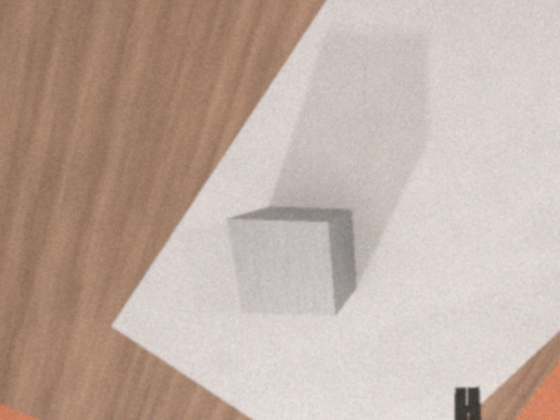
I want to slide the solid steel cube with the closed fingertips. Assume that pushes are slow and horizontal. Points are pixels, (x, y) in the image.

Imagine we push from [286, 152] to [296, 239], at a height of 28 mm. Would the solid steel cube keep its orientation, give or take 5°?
Yes.
